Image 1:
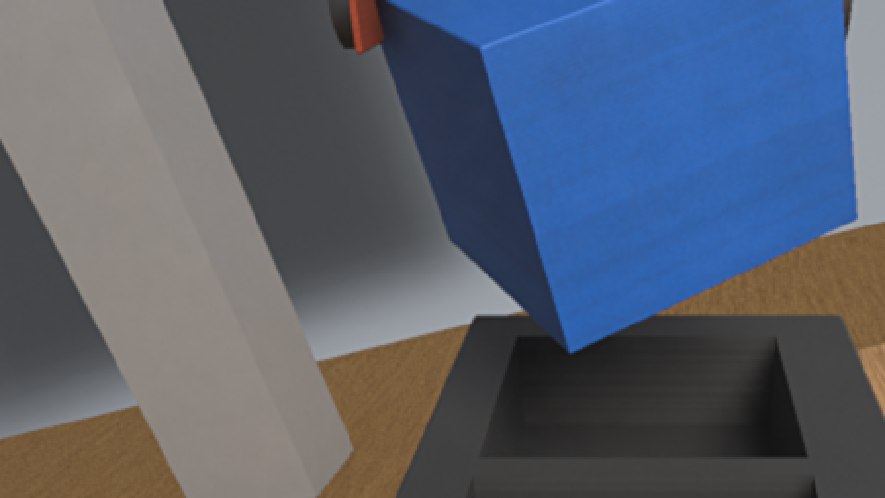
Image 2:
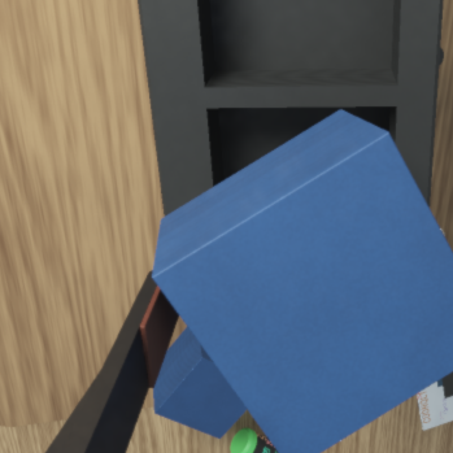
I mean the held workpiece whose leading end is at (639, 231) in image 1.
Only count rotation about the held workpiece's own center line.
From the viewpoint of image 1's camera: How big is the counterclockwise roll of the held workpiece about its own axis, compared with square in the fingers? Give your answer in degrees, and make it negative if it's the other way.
29.4

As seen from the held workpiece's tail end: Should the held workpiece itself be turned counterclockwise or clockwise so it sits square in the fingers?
Clockwise

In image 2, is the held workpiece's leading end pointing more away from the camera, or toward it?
Away
